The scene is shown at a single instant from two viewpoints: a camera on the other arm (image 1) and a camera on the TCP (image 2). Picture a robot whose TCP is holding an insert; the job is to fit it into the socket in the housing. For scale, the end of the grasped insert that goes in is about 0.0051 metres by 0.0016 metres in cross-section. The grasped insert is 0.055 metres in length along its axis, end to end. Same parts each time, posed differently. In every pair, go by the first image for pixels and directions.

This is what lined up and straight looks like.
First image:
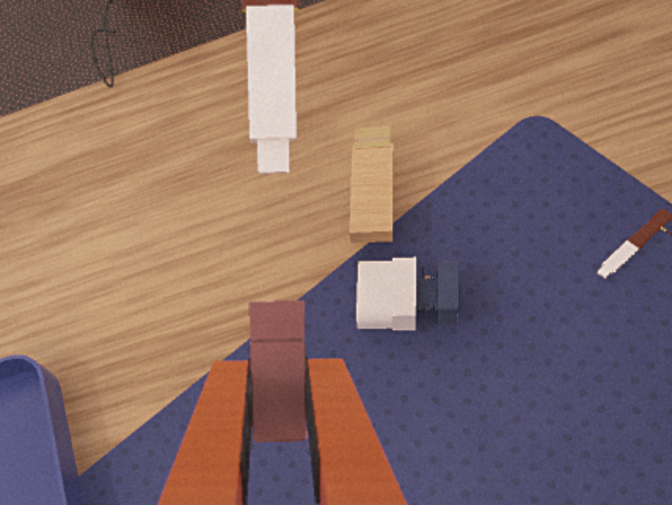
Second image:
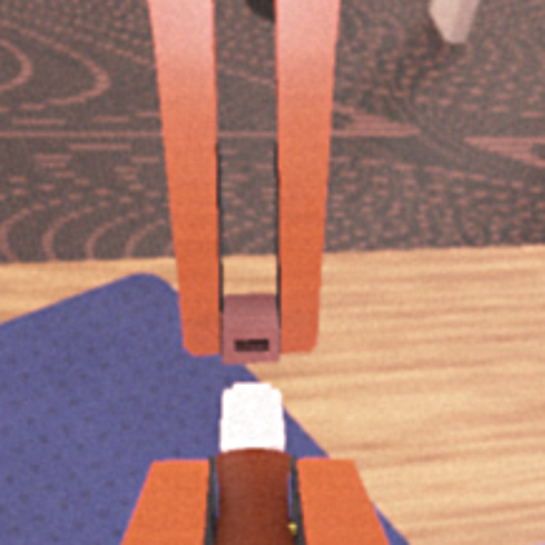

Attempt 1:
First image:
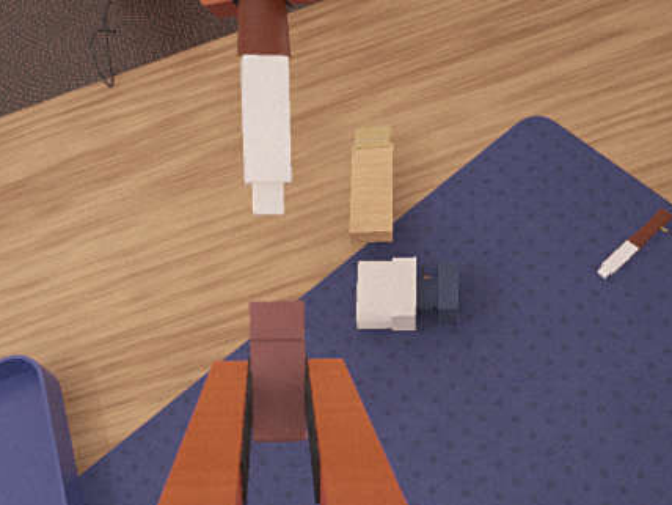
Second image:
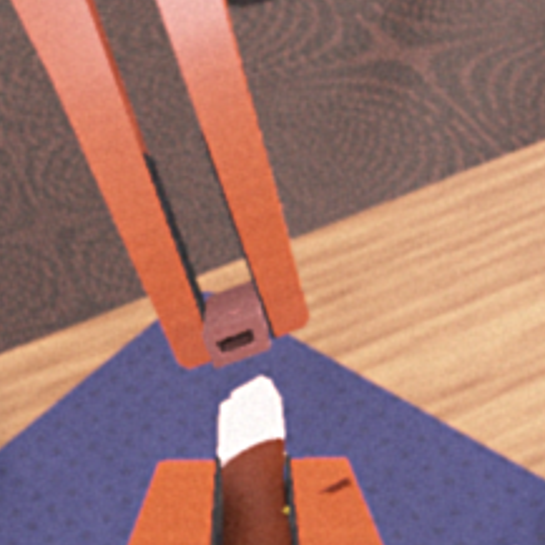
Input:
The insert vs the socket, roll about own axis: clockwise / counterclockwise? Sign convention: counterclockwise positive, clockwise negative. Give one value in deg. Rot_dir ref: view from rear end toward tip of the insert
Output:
+10.0
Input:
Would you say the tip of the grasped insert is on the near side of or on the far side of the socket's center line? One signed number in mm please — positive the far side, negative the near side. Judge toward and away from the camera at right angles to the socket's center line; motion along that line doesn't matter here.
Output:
+3.0
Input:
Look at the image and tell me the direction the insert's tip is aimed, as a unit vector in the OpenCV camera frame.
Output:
[0.03, 0.99, 0.14]
